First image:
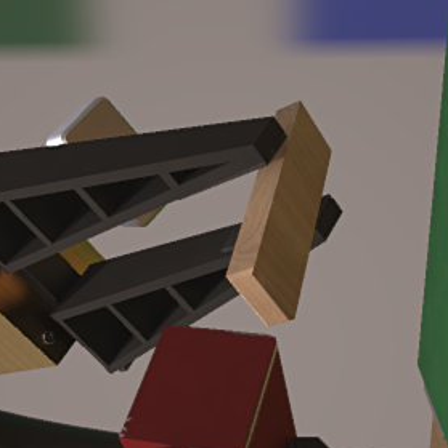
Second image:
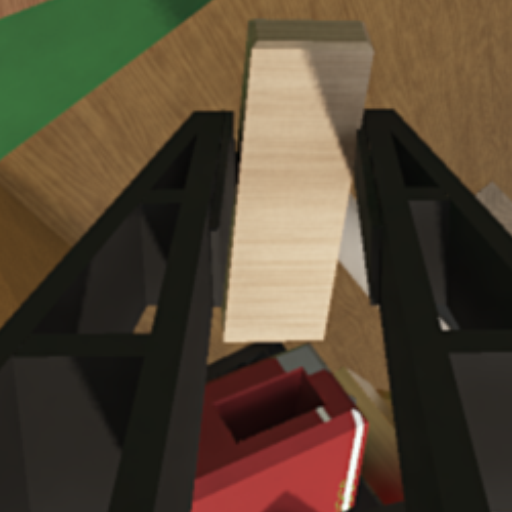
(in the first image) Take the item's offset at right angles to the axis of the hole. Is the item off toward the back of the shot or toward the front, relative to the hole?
Toward the back
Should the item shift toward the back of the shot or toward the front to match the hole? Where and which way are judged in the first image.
Toward the front
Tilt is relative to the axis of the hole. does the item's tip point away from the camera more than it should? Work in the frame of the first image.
no
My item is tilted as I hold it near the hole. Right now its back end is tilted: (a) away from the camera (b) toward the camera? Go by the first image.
a
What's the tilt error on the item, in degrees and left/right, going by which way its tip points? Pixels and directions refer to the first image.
3° right
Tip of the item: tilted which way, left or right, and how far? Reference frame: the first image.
3° to the right
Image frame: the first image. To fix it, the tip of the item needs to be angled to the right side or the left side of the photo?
It needs to be angled to the left side.
